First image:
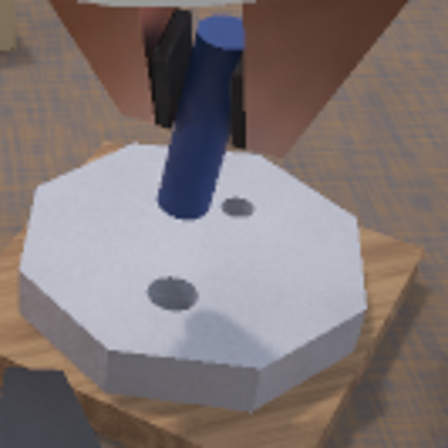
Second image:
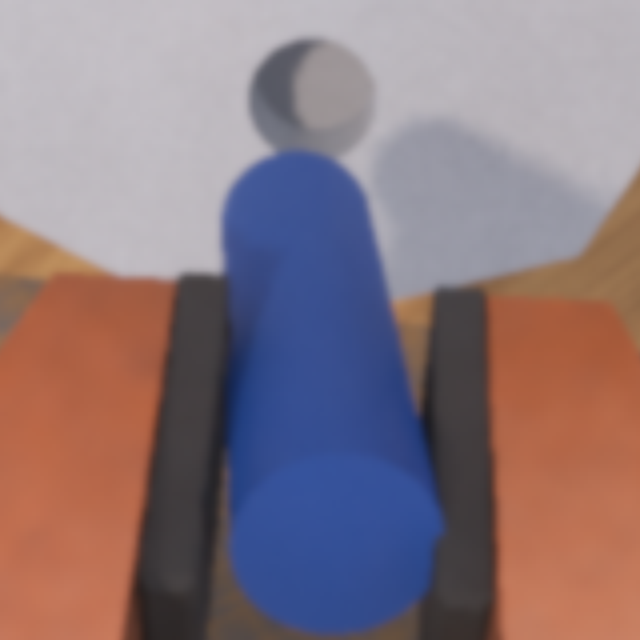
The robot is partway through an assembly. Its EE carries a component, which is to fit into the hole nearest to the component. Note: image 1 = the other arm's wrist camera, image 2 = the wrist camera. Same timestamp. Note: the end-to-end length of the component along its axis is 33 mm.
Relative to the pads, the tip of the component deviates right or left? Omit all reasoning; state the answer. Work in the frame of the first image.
left
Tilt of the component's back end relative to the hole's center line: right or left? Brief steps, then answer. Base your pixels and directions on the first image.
Tip at [183, 202]
30 mm back along its center line: [223, 49]
If it were straight, that would be at [206, 41]
The difference has a component of 17.2 px right
At about 7.12 px/mm, that's 17.2 / 7.12 = 2.4 mm
Its back end leans asin(2.4 / 30) = 5° that way, so its tip points left
So: right
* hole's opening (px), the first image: [172, 293]
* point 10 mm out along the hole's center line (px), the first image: [179, 250]
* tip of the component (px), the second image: [295, 221]
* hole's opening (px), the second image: [312, 101]
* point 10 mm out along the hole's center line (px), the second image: [307, 150]
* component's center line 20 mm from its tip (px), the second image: [317, 390]
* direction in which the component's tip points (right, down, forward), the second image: [-0.05, -0.44, 0.90]
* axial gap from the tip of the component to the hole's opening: 20.6 mm
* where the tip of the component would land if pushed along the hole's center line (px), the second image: [308, 109]
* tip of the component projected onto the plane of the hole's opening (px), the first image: [170, 295]
